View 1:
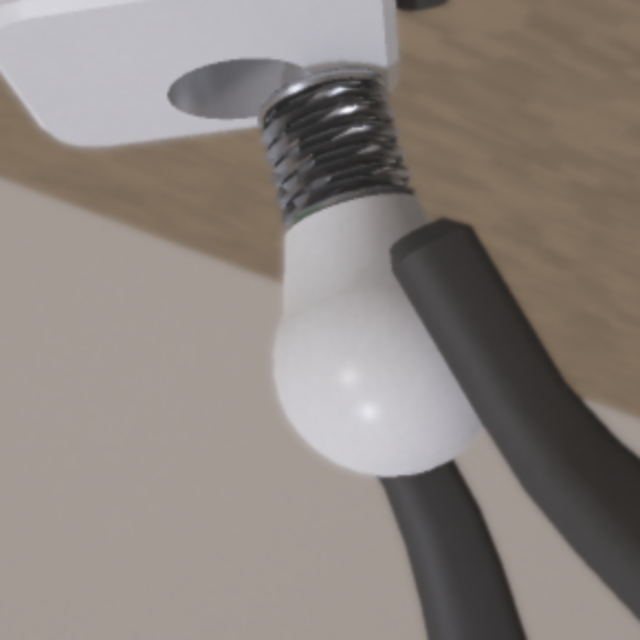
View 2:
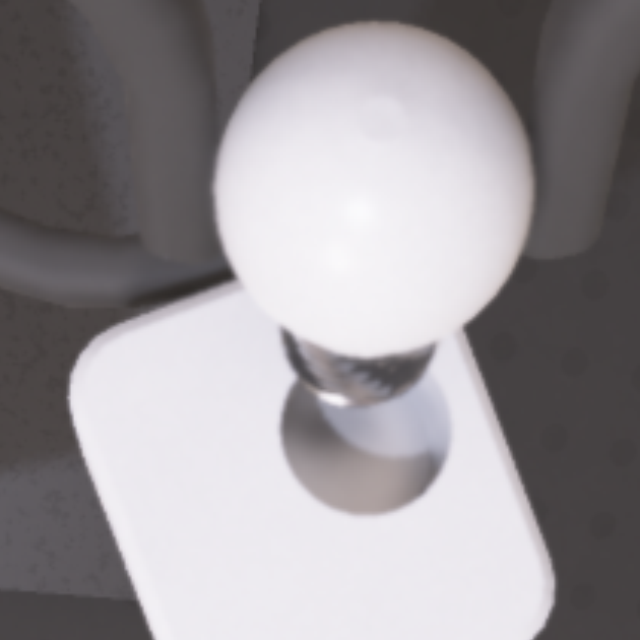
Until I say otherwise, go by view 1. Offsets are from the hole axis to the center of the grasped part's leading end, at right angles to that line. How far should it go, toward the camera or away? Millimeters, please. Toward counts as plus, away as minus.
+1.5 mm
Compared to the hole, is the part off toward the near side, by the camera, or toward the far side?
Toward the far side, 1.5 mm.
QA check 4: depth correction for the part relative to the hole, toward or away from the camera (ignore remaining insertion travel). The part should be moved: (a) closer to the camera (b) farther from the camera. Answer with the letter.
a
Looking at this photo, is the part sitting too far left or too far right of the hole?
It's sitting too far right.
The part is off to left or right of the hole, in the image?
Right
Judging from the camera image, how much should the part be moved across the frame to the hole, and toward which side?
8.0 mm toward the left
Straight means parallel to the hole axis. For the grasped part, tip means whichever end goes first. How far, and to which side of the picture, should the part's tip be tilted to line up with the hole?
9° to the right
